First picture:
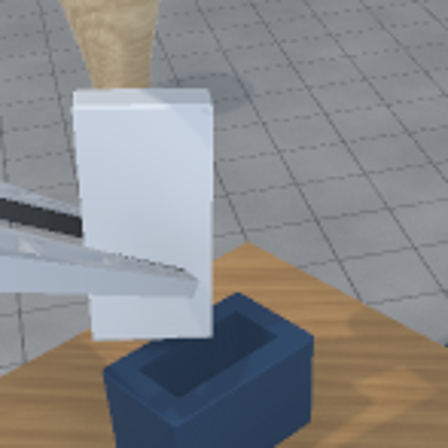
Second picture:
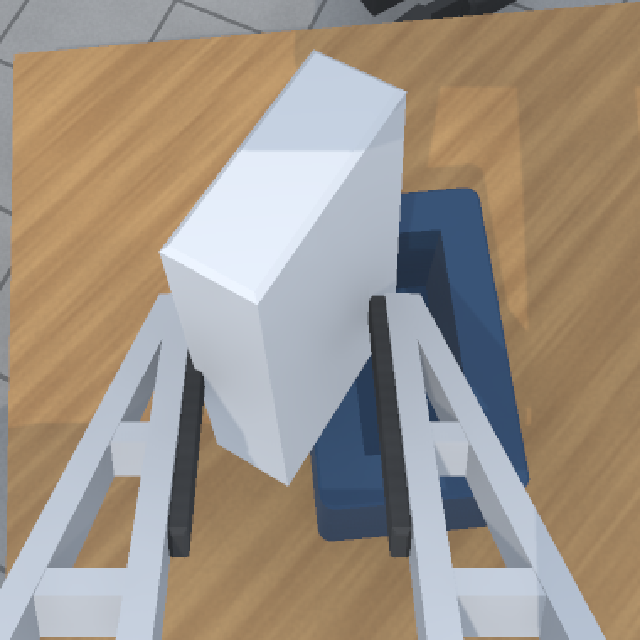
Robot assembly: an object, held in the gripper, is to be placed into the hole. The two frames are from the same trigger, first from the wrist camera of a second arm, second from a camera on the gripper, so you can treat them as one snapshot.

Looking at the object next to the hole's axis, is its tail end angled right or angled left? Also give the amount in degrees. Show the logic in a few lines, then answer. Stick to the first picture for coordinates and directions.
Lower end at (151, 328)
50 mm back along its center line: (143, 118)
If it were straight, that would be at (125, 128)
The difference has a component of 18.7 px right
At about 4.85 px/mm, that's 18.7 / 4.85 = 3.9 mm
Its tail end leans asin(3.9 / 50) = 4° that way, so its lower end points left
Answer: 4 deg right
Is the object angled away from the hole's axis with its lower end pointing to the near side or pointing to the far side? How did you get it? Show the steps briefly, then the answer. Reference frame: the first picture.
If it were straight, the object would be seen about 54° from end-on
It's seen about 60° from end-on
Its tail end leans 60 - 54 = 6° to the far side, so its lower end points to the near side
Answer: near side
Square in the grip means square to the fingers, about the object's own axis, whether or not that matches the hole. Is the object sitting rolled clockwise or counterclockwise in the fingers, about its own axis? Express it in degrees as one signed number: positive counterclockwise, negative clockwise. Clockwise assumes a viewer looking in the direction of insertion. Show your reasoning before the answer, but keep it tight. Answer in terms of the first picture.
Across its lower end, its midline runs from (96, 330) to (206, 327)
Square in the fingers, that would run from (104, 346) to (196, 312)
So it's rolled about 32° clockwise
Answer: -32
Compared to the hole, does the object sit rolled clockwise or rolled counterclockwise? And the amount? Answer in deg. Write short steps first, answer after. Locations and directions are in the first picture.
Across its lower end, its midline runs from (96, 330) to (206, 327)
Matched to the hole, that would run from (107, 348) to (193, 311)
So it's rolled about 37° clockwise
Answer: 37 deg clockwise
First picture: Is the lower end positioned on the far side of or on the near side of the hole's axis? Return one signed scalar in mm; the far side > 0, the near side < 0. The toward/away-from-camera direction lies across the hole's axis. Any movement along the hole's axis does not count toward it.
8.0
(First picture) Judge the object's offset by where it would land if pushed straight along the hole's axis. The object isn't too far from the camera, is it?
Yes, it is.
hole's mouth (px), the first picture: (208, 352)
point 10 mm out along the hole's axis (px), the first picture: (206, 318)
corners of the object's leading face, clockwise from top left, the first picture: (96, 320), (204, 317), (208, 337), (96, 341)
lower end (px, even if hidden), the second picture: (308, 380)
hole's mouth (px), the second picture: (404, 337)
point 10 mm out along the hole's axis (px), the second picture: (409, 314)
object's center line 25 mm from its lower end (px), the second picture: (300, 298)
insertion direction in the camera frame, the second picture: [0.01, 0.44, 0.90]
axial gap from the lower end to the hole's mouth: 2.8 mm
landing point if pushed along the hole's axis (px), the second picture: (308, 386)
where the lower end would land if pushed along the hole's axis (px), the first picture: (153, 338)
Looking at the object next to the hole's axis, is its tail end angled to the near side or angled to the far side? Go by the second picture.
far side
